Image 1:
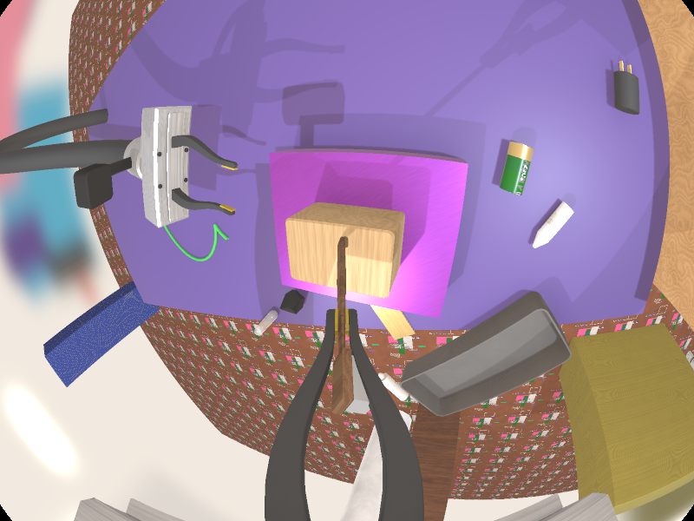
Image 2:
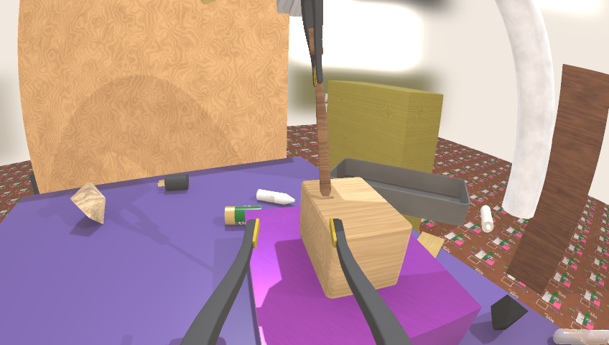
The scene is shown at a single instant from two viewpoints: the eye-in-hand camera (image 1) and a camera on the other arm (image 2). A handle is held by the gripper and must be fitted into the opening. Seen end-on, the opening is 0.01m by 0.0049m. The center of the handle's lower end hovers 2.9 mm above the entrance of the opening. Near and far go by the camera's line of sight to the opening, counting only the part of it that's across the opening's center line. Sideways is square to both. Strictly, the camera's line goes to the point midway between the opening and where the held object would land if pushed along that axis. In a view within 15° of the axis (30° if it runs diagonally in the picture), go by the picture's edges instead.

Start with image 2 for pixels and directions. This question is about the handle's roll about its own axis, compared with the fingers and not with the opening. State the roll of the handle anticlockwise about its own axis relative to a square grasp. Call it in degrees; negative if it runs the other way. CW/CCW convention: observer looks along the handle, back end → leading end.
-22

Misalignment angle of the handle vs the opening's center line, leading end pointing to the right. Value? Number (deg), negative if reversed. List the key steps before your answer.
Leading end at [325, 196]
50 mm back along its center line: [322, 133]
If it were straight, that would be at [329, 135]
The difference has a component of 7.8 px to the left
At about 1.29 px/mm, that's 7.8 / 1.29 = 6.0 mm
Its back end leans asin(6.0 / 50) = 7° that way, so its leading end points to the right
So: 7

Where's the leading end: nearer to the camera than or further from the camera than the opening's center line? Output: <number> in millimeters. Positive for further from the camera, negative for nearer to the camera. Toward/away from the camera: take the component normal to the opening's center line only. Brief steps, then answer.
Image 2: leading end at [325, 196], opening at [328, 197]
Image 1: leading end at [341, 239], opening at [345, 242]
Let g be the gap along the axis, d the offset away from image 2's camera, and s the offset to the right in image 2
s ≈ -2.0 mm
In image 2 it looks 1.1 mm out along the axis: 0.9 g + 0.44 d = 1.1
In image 1 it looks -3.8 mm across the axis (right is positive): 0.95 d + 0.32 s = -3.8
Solving: g = 2.8 mm, d = -3.3 mm
So: -3.3

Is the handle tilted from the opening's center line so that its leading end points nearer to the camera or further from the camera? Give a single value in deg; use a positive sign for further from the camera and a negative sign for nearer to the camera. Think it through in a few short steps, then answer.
If it were straight, the handle would be seen about 64° from end-on
It's seen about 84° from end-on
Its back end leans 84 - 64 = 20° further from the camera, so its leading end points nearer to the camera
So: -20

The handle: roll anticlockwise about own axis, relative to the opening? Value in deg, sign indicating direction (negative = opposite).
-22
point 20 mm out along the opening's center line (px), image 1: [336, 252]
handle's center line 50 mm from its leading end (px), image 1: [341, 271]
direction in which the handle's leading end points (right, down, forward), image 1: [-0.02, -0.47, 0.88]
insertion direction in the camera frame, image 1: [0.34, -0.43, 0.83]
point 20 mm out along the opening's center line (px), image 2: [329, 174]
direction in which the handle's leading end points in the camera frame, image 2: [0.05, 1.00, 0.00]
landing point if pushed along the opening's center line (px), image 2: [325, 199]
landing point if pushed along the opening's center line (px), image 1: [342, 238]
